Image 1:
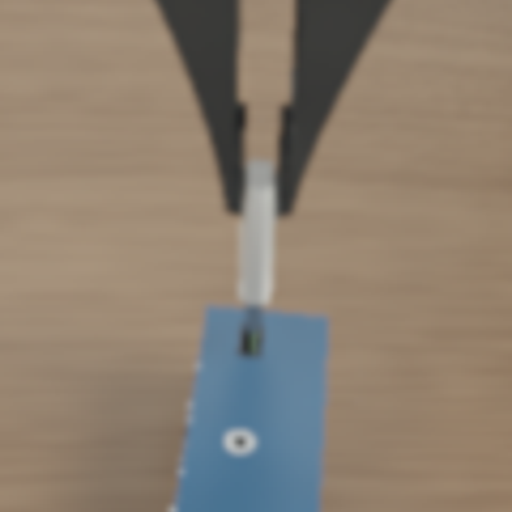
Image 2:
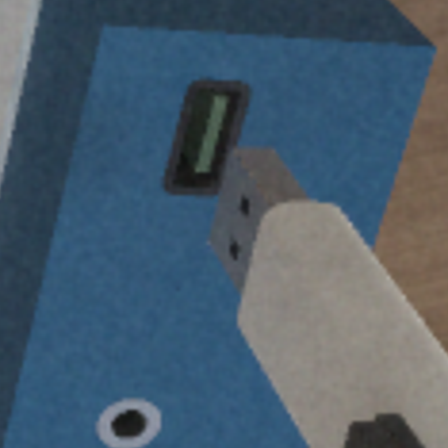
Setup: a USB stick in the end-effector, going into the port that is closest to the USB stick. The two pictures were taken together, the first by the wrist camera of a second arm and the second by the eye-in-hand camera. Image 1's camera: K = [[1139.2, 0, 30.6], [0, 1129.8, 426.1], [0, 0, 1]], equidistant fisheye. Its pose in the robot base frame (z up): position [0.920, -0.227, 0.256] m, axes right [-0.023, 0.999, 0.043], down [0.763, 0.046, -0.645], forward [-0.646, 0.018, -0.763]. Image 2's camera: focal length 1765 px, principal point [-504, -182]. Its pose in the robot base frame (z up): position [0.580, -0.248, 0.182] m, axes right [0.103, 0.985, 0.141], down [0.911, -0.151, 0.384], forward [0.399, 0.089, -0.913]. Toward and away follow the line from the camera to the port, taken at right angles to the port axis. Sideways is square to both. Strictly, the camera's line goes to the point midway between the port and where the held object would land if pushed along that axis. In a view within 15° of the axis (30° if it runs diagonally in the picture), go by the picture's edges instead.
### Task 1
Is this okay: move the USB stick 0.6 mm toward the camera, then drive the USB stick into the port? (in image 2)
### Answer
No. Turn the USB stick 3° clockwise, as seen from its tail end. Then make that move, and push it straight in.
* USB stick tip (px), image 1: [253, 317]
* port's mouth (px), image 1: [251, 339]
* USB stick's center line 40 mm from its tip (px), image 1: [258, 204]
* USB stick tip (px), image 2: [239, 194]
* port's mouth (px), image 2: [206, 138]
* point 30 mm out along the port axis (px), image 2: [331, 316]
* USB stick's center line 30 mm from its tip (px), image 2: [372, 397]
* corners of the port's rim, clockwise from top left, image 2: [197, 87], [241, 90], [214, 188], [171, 185]
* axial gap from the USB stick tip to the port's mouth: 9.4 mm
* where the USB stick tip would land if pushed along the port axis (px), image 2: [205, 144]
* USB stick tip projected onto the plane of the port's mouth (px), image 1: [251, 341]

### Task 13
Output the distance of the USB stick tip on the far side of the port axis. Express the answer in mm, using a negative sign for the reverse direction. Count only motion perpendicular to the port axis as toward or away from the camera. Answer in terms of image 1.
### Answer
-0.8

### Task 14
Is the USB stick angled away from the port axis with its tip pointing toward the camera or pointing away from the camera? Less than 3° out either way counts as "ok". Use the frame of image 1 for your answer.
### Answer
ok
